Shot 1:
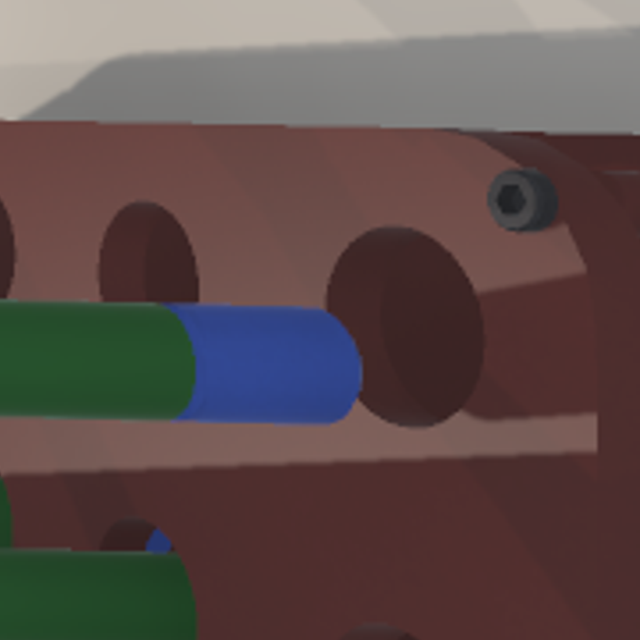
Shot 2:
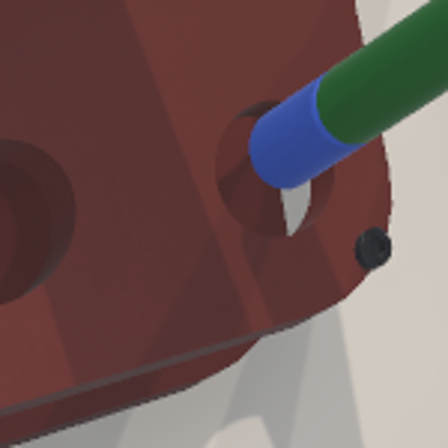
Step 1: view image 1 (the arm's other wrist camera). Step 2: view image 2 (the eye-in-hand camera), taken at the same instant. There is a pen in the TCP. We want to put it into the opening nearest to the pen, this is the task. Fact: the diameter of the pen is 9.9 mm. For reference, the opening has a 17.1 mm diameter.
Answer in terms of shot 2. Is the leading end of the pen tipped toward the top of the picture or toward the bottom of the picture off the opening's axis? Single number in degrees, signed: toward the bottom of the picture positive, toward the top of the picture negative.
0.0

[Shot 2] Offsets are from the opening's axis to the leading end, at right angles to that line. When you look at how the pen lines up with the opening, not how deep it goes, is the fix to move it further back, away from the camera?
Yes

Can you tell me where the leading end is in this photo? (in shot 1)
(326, 365)

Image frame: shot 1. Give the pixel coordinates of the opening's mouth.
(399, 325)

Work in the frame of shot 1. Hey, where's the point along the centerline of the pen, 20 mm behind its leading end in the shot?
(95, 360)

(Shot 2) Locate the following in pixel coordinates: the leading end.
(281, 151)

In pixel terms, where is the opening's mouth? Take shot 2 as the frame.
(276, 166)

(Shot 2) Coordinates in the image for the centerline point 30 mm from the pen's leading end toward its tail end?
(432, 50)

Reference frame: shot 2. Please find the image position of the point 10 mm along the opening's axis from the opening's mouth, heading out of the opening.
(323, 135)

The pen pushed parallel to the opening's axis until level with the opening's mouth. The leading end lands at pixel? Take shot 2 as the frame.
(251, 170)

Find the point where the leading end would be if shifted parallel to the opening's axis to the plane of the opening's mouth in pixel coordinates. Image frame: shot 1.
(398, 367)
